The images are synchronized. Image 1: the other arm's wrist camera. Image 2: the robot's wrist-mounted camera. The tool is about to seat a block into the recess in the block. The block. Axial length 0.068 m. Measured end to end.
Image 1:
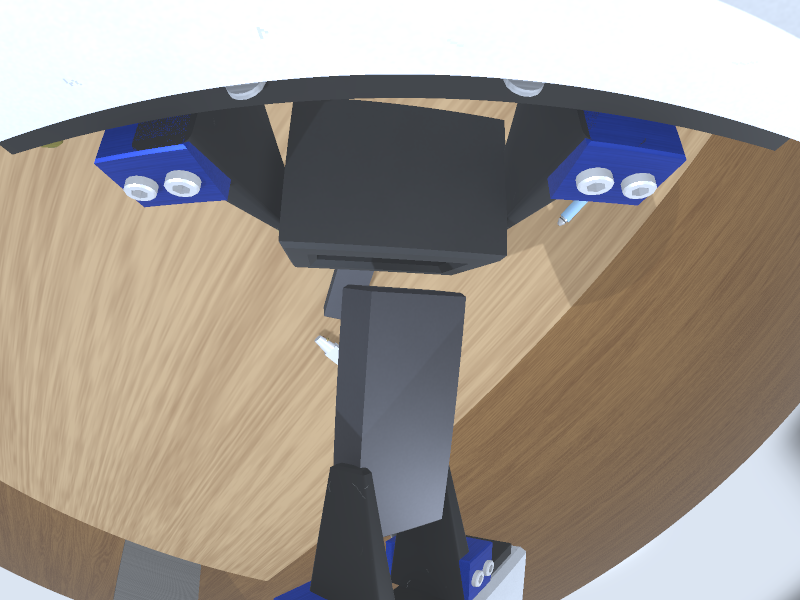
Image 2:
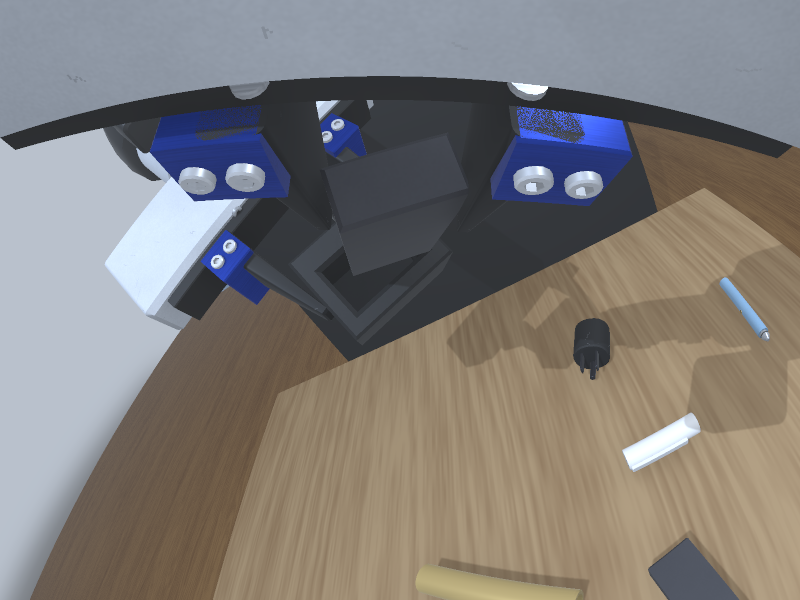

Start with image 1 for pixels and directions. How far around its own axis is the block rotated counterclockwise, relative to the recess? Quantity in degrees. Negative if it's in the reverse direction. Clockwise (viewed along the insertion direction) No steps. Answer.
-24

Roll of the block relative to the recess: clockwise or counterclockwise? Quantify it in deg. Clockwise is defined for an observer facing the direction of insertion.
24 degrees clockwise

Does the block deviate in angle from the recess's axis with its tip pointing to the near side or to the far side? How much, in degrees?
5 degrees to the near side

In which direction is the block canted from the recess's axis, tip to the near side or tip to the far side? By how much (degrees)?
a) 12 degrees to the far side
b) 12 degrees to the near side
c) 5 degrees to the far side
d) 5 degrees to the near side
d

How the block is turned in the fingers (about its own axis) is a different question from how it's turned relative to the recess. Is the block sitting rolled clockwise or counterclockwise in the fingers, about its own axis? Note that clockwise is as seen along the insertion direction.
Counterclockwise

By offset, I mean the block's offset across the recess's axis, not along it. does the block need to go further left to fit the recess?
yes

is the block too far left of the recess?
no

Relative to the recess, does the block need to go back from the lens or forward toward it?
Forward toward the lens, 1.0 mm.

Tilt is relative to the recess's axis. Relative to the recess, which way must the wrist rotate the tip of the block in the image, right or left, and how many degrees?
Left, 2 degrees

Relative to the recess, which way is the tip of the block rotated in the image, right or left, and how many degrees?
Right, 2 degrees

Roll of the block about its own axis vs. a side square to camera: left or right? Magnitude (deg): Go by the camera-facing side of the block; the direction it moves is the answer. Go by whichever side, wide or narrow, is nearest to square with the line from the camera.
35 degrees right
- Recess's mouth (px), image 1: (383, 264)
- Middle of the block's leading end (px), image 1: (406, 288)
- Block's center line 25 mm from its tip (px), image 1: (398, 383)
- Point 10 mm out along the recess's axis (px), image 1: (381, 303)
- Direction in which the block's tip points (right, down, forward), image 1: [0.08, -1.00, -0.04]
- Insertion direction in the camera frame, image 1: [0.04, -1.00, 0.04]
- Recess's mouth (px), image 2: (373, 260)
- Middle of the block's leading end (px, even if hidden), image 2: (385, 244)
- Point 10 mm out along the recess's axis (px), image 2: (372, 252)
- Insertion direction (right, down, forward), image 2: [-0.03, 0.16, 0.99]
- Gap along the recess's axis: 5.9 mm
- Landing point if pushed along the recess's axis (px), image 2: (385, 249)
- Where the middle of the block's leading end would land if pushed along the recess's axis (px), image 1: (406, 265)
